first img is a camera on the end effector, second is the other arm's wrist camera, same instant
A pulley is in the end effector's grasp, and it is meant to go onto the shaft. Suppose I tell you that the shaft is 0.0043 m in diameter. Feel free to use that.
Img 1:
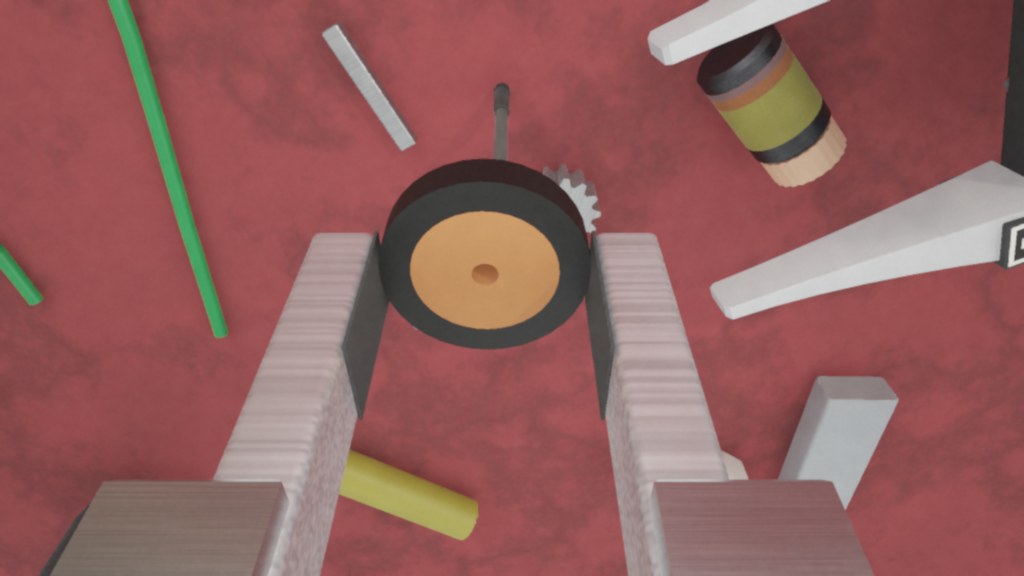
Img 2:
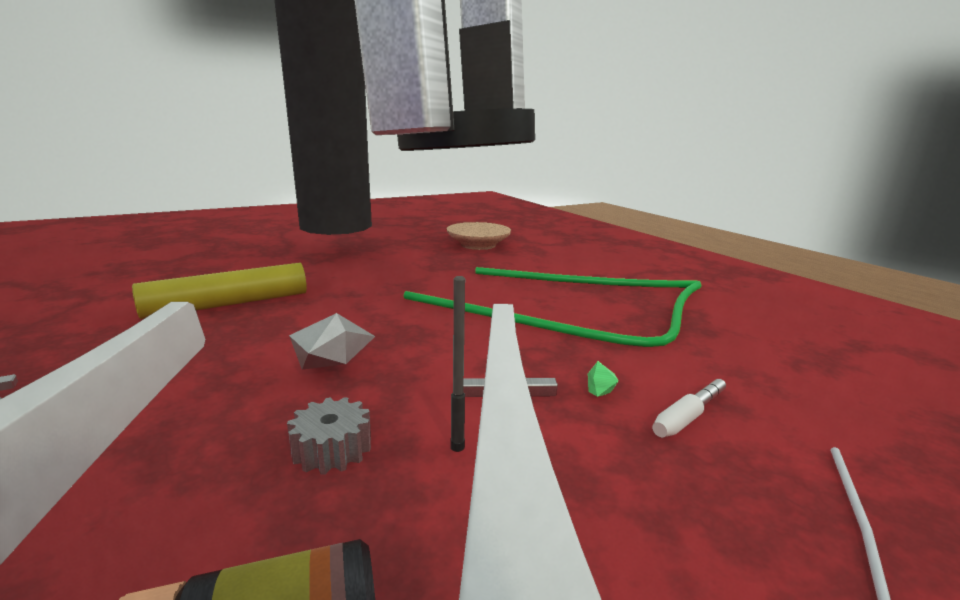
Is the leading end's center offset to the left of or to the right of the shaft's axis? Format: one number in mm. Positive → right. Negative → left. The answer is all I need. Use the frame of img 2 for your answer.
2.0
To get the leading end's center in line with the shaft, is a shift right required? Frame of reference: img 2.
no
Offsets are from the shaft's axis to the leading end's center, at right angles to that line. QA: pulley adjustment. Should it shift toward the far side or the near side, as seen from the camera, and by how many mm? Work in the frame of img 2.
Near side, 2.0 mm
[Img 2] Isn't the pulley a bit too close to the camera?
No
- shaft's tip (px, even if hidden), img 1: (500, 169)
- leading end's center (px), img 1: (486, 246)
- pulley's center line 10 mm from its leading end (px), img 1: (485, 274)
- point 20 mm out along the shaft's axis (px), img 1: (499, 200)
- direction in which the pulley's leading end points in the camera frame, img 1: [0.00, -0.64, 0.77]
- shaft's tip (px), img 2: (459, 277)
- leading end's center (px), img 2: (467, 146)
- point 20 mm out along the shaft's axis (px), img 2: (460, 222)
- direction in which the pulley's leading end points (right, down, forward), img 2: [0.06, 0.95, 0.31]
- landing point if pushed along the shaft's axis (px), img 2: (465, 275)
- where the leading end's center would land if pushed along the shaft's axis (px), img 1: (490, 166)
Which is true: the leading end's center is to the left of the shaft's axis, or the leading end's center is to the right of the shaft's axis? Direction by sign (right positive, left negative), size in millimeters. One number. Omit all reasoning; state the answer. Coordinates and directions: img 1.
-2.8
